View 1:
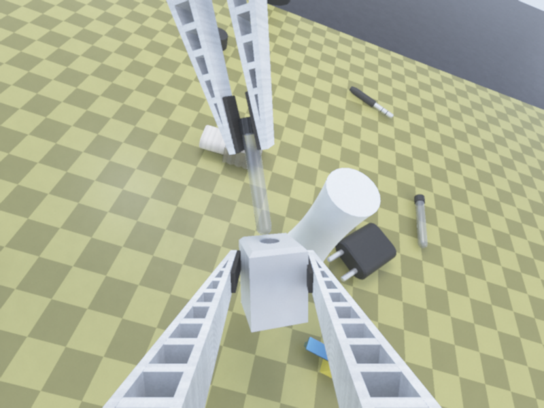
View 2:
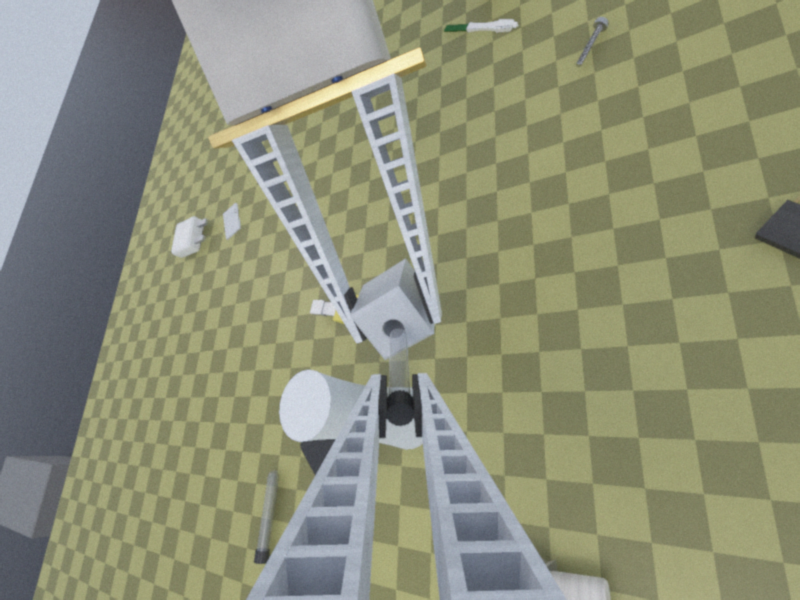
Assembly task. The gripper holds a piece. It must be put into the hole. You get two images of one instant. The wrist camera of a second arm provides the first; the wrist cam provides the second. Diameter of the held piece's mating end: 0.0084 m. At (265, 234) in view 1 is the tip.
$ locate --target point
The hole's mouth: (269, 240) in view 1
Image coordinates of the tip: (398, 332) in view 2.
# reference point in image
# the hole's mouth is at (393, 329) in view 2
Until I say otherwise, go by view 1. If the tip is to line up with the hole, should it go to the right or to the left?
Right
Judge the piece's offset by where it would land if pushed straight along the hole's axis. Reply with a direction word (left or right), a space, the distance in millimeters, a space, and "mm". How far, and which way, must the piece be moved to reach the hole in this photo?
right 3 mm
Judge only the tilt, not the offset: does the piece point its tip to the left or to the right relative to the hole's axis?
Right
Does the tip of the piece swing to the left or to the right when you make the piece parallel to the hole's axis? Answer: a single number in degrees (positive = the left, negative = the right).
7.0
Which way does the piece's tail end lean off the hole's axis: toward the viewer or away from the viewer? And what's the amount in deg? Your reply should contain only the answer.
Away, 0.7°
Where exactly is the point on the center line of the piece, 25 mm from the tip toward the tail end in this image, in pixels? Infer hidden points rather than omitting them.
(258, 190)
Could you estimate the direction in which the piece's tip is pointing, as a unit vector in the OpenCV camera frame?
[0.14, 0.98, 0.16]
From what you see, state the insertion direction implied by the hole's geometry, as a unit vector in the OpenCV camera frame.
[0.02, 0.99, 0.17]
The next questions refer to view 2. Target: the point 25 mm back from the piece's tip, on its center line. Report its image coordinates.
(398, 359)
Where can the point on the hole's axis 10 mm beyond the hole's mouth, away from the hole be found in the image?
(391, 339)
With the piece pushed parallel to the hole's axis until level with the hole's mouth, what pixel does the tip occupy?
(398, 329)
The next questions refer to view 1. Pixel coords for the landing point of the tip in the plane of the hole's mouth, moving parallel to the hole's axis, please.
(265, 239)
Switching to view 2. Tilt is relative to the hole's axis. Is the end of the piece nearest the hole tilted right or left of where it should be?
left
